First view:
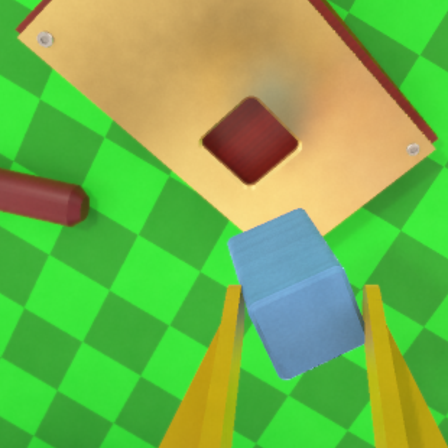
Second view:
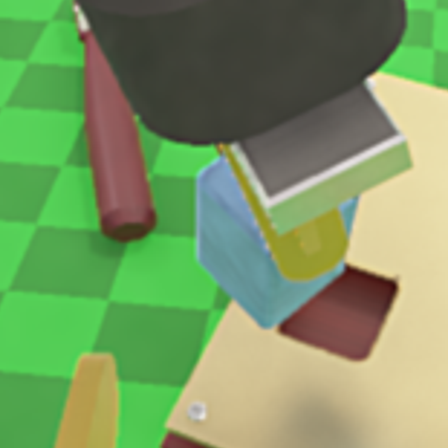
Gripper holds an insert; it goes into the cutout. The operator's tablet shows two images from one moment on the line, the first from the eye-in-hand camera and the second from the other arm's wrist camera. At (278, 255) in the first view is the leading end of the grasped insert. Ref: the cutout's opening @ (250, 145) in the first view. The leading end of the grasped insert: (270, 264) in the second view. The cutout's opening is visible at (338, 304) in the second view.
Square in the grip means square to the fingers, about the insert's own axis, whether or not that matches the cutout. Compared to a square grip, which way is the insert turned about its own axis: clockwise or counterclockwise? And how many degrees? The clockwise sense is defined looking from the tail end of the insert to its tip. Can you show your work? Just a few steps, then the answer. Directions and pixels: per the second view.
Across its tip, its midline runs from (237, 230) to (303, 298)
Square in the fingers, that would run from (251, 222) to (289, 306)
So it's rolled about 20° counterclockwise
Answer: 20 degrees counterclockwise
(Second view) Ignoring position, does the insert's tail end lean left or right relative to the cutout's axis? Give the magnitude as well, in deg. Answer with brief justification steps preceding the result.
Tip at (270, 264)
10 mm back along its center line: (272, 242)
If it were straight, that would be at (262, 238)
The difference has a component of 8.8 px right
At about 5.05 px/mm, that's 8.8 / 5.05 = 1.7 mm
Its tail end leans asin(1.7 / 10) = 10° that way, so its tip points left
Answer: 10 degrees right
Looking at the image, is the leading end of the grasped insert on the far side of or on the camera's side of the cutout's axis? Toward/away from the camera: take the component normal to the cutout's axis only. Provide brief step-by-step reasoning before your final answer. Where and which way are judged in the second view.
The second view: tip at (270, 264), cutout at (338, 304)
The first view: tip at (278, 255), cutout at (250, 145)
Let g be the gap along the axis, d the offset away from the second view's camera, and s the offset to the right in the second view
s ≈ -12.4 mm
In the second view it looks 10.8 mm out along the axis: 0.49 g + 0.87 d + 0.04 s = 10.8
In the first view it looks 7.1 mm across the axis (right is positive): -0.98 d + 0.18 s = 7.1
Solving: g = 40.0 mm, d = -9.5 mm
Answer: Camera's side
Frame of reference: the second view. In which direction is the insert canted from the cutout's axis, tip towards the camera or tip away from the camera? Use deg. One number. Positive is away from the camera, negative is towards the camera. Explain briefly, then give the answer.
Tip at (270, 264)
10 mm back along its center line: (272, 242)
If it were straight, that would be at (262, 238)
The difference has a component of 5.6 px towards the camera
At about 4.25 px/mm, that's 5.6 / 4.25 = 1.3 mm
Its tail end leans asin(1.3 / 10) = 7° that way, so its tip points away from the camera
Answer: 7
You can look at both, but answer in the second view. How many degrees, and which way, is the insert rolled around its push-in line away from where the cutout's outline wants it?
23° clockwise.
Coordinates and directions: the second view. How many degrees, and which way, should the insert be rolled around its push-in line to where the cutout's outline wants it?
23° counterclockwise.
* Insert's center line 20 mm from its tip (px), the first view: (296, 292)
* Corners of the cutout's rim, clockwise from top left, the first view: (197, 143), (251, 95), (302, 146), (249, 190)
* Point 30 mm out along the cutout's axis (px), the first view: (251, 191)
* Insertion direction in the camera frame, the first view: [-0.08, -0.49, 0.87]
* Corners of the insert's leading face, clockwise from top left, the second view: (200, 259), (273, 202), (339, 268), (266, 329)
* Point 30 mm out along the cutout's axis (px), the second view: (324, 238)
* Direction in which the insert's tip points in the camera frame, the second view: [-0.08, 0.50, 0.86]
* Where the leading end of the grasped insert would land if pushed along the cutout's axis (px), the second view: (295, 352)
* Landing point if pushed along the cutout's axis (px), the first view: (272, 183)
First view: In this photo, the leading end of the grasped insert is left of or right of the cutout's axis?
Right
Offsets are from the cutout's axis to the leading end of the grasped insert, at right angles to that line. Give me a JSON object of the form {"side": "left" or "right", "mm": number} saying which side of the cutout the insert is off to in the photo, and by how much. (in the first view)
{"side": "right", "mm": 6.5}
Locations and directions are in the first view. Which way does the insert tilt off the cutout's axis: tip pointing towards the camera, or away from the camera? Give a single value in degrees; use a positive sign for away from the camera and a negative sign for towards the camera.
8
